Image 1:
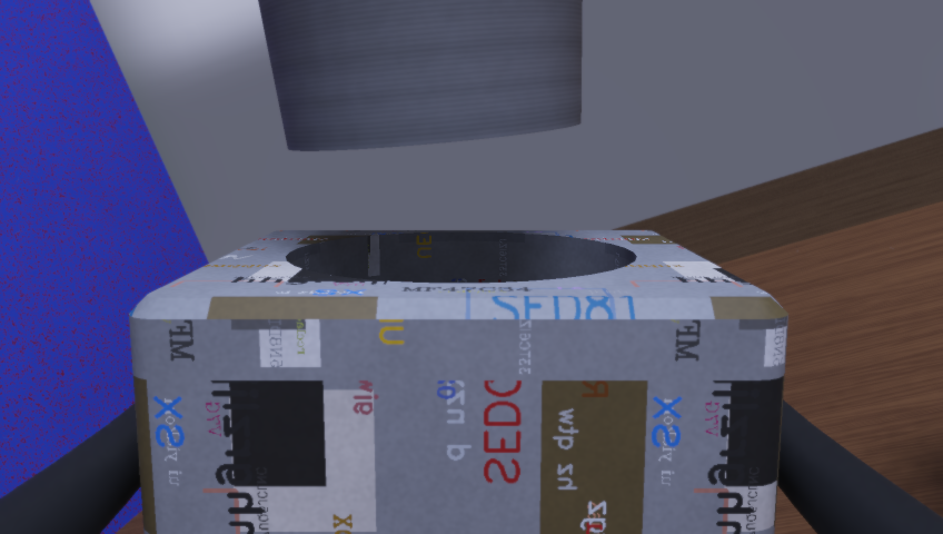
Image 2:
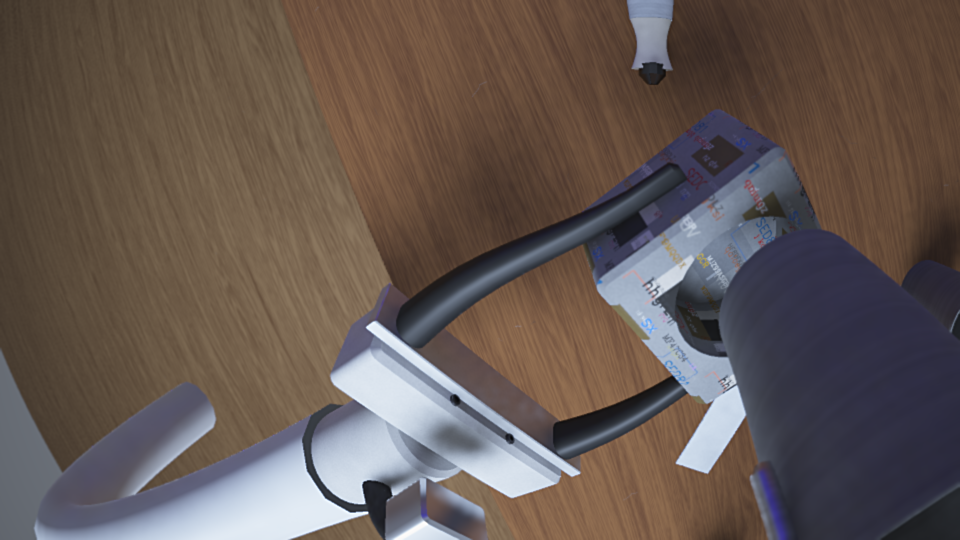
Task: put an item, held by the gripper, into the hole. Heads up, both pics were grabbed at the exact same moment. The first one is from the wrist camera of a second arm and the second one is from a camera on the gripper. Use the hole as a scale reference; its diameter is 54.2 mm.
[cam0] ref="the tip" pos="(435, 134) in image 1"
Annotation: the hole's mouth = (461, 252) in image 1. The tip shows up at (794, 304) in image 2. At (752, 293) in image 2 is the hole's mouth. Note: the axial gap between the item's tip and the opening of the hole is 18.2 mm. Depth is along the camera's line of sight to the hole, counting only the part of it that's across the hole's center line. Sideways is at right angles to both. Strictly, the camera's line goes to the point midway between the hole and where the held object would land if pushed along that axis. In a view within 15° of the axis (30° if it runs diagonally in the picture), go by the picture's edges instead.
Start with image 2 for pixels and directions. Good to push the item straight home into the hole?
Not yet. Tilt the item's back end 2 degrees to the right and 5 degrees further from the camera, pivoting on its tip. Shift the item 8.3 mm to the left and 3.5 mm further from the camera. Then slide it straight in.
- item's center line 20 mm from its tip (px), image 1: (423, 6)
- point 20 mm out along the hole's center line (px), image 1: (461, 123)
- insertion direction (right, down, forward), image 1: [0.00, 0.99, 0.16]
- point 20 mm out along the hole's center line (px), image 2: (779, 332)
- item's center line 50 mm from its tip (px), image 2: (874, 434)
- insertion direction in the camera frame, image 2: [0.01, -0.53, 0.85]
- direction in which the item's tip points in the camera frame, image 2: [0.11, -0.50, 0.86]
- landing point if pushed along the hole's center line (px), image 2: (766, 270)
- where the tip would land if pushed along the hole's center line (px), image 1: (436, 245)
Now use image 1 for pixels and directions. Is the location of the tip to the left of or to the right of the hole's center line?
left
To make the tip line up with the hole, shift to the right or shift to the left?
right
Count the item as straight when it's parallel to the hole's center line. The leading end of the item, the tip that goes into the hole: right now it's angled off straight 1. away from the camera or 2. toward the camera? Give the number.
1
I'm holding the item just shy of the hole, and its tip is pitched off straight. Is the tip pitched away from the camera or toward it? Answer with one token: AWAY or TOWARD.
AWAY
